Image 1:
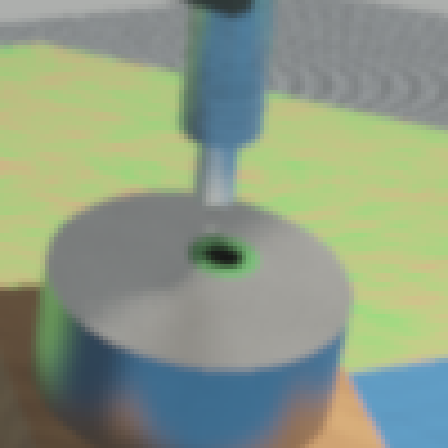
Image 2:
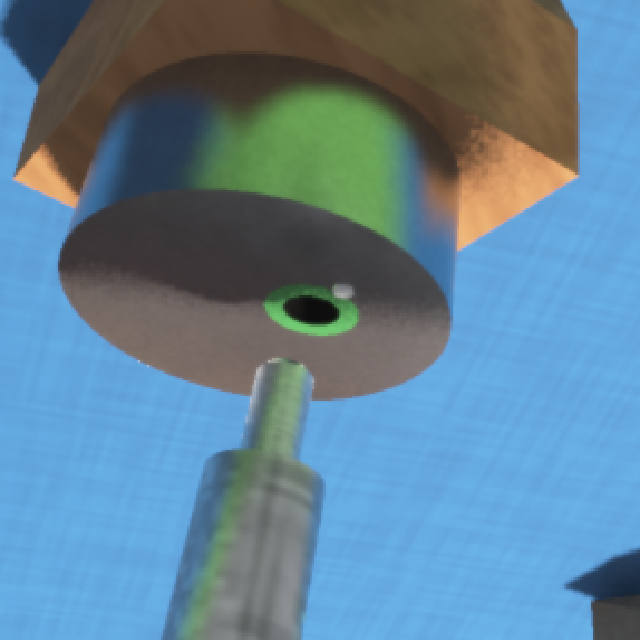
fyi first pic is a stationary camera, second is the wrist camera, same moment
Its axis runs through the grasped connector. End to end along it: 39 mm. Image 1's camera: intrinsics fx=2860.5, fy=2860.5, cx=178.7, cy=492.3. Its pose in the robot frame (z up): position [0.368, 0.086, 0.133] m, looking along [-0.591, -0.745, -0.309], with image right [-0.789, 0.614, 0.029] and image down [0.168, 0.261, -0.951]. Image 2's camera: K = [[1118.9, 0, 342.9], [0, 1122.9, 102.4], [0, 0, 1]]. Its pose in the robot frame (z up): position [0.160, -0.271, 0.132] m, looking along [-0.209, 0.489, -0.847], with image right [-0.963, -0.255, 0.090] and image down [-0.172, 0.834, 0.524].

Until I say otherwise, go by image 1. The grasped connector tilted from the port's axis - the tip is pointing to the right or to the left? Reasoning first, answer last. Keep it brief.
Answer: Tip at [212, 200]
20 mm back along its center line: [226, 64]
If it were straight, that would be at [235, 66]
The difference has a component of 8.8 px to the left
At about 8.0 px/mm, that's 8.8 / 8.0 = 1.1 mm
Its tail end leans asin(1.1 / 20) = 3° that way, so its tip points to the right
Answer: Right
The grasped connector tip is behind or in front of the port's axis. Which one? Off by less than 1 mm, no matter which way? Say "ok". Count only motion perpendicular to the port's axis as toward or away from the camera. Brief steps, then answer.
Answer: Image 1: tip at [212, 200], port at [223, 256]
Image 2: tip at [286, 369], port at [311, 310]
Let g be the gap along the axis, d the offset away from image 1's camera, and s the offset to the right in image 1
s ≈ -2.7 mm
In image 1 it looks 6.8 mm out along the axis: 0.84 g + 0.55 d = 6.8
In image 2 it looks 5.8 mm out along the axis: 0.87 g - 0.31 d + 0.38 s = 5.8
Solving: g = 7.9 mm, d = 0.2 mm
Answer: ok
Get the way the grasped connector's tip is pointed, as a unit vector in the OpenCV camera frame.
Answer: [-0.08, 0.79, 0.61]
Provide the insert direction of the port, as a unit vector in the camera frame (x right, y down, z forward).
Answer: [-0.14, 0.77, 0.62]
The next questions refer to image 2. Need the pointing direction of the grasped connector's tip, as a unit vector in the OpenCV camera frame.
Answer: [0.15, -0.71, 0.69]
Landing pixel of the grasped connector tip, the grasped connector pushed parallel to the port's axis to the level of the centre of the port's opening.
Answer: [299, 296]
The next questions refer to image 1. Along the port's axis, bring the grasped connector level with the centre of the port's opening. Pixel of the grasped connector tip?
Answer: [203, 251]
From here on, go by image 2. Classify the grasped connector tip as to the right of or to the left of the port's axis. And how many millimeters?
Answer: Left, 1.4 mm
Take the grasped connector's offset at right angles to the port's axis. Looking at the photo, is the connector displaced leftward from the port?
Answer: Yes
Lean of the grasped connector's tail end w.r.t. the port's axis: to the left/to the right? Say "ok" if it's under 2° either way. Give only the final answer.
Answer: ok
